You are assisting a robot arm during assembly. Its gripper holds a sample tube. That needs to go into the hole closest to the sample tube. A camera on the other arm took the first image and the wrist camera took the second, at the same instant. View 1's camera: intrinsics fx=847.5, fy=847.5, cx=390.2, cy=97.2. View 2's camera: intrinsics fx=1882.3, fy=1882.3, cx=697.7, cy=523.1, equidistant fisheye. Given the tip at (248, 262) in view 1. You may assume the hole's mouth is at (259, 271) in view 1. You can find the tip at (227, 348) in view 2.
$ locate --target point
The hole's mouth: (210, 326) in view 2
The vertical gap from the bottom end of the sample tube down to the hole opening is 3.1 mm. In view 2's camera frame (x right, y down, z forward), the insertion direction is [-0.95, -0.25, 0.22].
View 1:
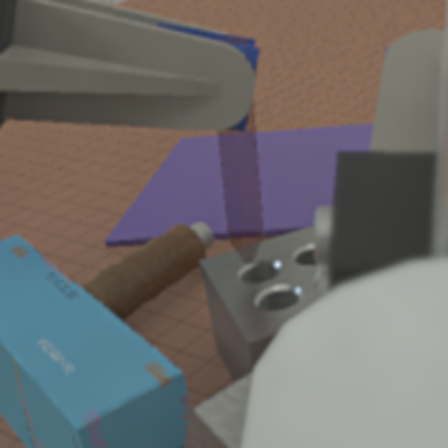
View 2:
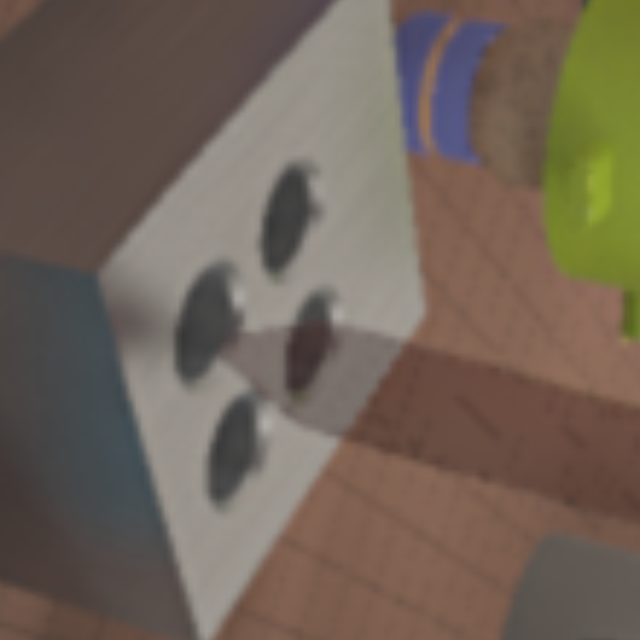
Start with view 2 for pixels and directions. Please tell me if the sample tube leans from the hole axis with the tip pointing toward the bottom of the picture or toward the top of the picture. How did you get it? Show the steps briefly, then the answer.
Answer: Tip at (227, 348)
30 mm back along its center line: (584, 450)
If it were straight, that would be at (578, 435)
The difference has a component of 13.9 px toward the bottom of the picture
At about 13.38 px/mm, that's 13.9 / 13.38 = 1.0 mm
Its tail end leans asin(1.0 / 30) = 2° that way, so its tip points toward the top of the picture
Final answer: up

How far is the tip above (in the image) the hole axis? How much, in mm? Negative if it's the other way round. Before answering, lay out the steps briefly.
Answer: Tip at (227, 348), hole at (210, 326)
Gap along the axis ≈ 3.1 mm
Pushed straight in, it lands at (195, 340)
Its miss has a component of 16.5 px toward the bottom of the picture
Scale that way ≈ 12.47 px/mm
Offset = 16.5 / 12.47 = 1.3 mm
Final answer: -1.3

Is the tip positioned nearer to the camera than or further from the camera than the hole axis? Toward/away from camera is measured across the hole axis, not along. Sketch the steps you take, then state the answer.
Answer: View 2: tip at (227, 348), hole at (210, 326)
View 1: tip at (248, 262), hole at (259, 271)
Let g be the gap along the axis, d the offset away from view 2's camera, and s the offset downward in view 2
s ≈ 1.3 mm
In view 2 it looks 1.8 mm out along the axis: 0.88 g + 0.47 d = 1.8
In view 1 it looks -2.3 mm across the axis (right is positive): 0.83 d - 0.55 s = -2.3
Solving: g = 3.1 mm, d = -1.9 mm
Final answer: nearer

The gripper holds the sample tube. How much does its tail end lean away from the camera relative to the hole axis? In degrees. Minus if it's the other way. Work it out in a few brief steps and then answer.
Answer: Tip at (227, 348)
30 mm back along its center line: (584, 450)
If it were straight, that would be at (578, 435)
The difference has a component of 11.8 px further from the camera
At about 3.8 px/mm, that's 11.8 / 3.8 = 3.1 mm
Its tail end leans asin(3.1 / 30) = 6° that way, so its tip points nearer to the camera
Final answer: 6
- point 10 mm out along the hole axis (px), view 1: (253, 235)
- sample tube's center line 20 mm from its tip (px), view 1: (242, 191)
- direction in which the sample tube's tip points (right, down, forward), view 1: [0.01, 0.92, 0.39]
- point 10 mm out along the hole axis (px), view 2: (318, 353)
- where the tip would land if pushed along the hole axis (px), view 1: (250, 273)

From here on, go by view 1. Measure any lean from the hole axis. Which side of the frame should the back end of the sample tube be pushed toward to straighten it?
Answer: Left

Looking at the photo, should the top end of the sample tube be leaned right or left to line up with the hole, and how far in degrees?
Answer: Left, 4°
